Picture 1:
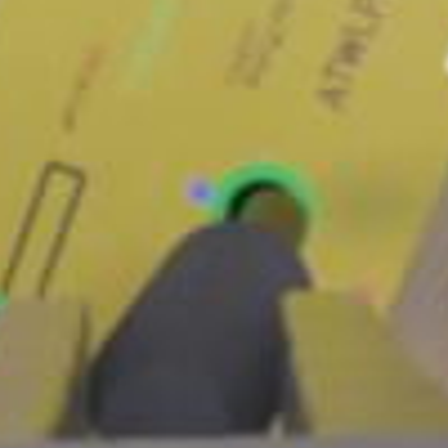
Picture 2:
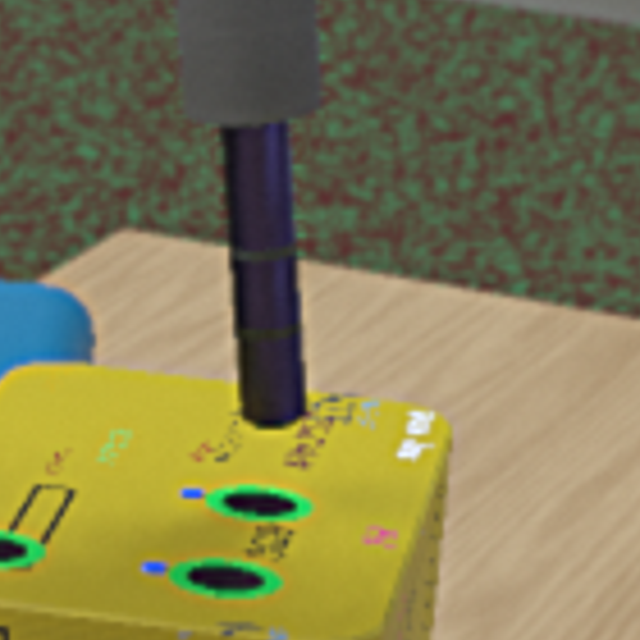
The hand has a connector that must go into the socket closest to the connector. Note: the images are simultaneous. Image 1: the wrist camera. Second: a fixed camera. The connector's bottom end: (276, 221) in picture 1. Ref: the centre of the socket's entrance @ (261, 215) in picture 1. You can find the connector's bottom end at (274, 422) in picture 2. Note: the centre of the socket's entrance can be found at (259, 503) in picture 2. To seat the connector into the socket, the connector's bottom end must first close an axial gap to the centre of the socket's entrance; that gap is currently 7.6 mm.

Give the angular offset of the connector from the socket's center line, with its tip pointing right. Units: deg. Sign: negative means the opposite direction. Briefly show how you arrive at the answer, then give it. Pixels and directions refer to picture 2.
Tip at (274, 422)
30 mm back along its center line: (253, 107)
If it were straight, that would be at (302, 105)
The difference has a component of 49.1 px left
At about 11.14 px/mm, that's 49.1 / 11.14 = 4.4 mm
Its tail end leans asin(4.4 / 30) = 8° that way, so its tip points right
So: 8
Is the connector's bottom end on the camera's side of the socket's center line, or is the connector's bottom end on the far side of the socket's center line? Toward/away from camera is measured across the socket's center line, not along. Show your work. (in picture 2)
Picture 2: tip at (274, 422), socket at (259, 503)
Picture 1: tip at (276, 221), socket at (261, 215)
Let g be the gap along the axis, d the offset away from picture 2's camera, and s the offset to the right in picture 2
s ≈ 0.8 mm
In picture 2 it looks 7.6 mm out along the axis: 0.95 g + 0.32 d = 7.6
In picture 1 it looks 0.8 mm out along the axis: 0.21 g - 0.89 d + 0.4 s = 0.8
Solving: g = 7.6 mm, d = 1.2 mm
So: Far side
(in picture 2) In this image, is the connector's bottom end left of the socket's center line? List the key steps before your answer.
Tip at (274, 422), socket at (259, 503)
Gap along the axis ≈ 7.6 mm
Pushed straight in, it lands at (267, 500)
Its miss has a component of 8.2 px right
Scale that way ≈ 10.78 px/mm
Offset = 8.2 / 10.78 = 0.8 mm
So: No
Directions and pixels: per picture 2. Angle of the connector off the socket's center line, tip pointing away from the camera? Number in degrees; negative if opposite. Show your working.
If it were straight, the connector would be seen about 72° from end-on
It's seen about 71° from end-on
Its tail end leans 72 - 71 = 1° towards the camera, so its tip points away from the camera
So: 1
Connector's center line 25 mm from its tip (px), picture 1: (242, 284)
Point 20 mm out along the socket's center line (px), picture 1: (269, 264)
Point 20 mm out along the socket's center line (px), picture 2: (277, 296)
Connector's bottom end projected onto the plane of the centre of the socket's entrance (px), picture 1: (273, 204)
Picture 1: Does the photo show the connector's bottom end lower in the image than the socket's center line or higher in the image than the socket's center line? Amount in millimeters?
1.0 mm higher
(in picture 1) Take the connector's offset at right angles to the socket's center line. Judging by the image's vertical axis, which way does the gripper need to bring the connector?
Down
